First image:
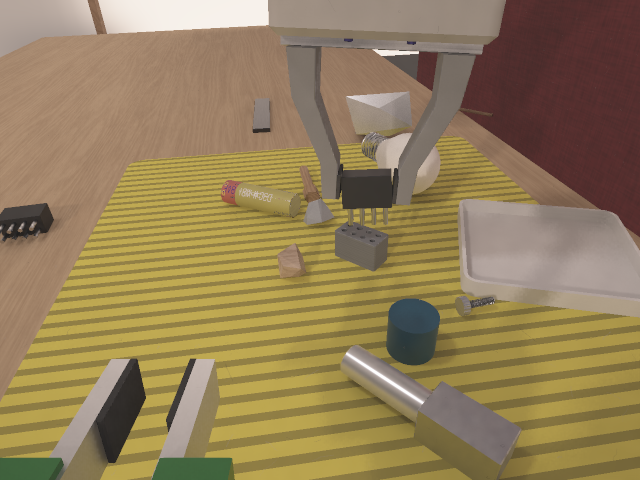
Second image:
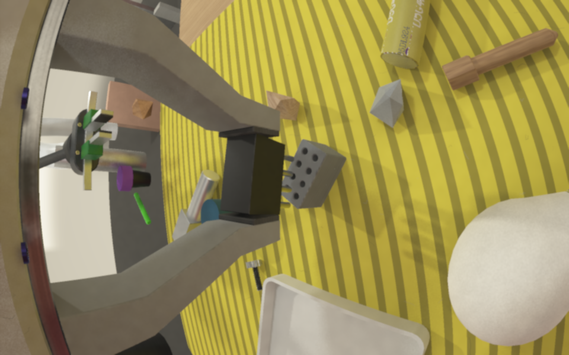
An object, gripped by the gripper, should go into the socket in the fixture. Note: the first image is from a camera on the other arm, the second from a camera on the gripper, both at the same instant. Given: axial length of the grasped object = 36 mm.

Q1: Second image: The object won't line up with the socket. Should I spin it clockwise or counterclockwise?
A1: Spin it 30° clockwise.

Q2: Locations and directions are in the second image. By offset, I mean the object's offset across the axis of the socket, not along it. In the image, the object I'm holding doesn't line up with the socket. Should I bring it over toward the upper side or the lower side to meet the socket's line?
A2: upper

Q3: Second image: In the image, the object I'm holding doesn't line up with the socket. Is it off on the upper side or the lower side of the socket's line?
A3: lower

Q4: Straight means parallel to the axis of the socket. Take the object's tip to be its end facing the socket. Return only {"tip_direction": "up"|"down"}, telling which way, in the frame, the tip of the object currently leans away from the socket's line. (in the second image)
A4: {"tip_direction": "down"}

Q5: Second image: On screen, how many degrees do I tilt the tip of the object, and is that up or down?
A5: 5°, up

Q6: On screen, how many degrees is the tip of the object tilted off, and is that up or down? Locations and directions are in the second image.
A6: 5°, down

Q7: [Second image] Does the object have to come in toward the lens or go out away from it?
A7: in

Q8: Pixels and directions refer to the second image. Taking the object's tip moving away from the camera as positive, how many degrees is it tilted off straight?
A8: 8°

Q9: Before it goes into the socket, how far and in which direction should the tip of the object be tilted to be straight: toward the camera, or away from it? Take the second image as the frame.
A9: 8° toward the camera
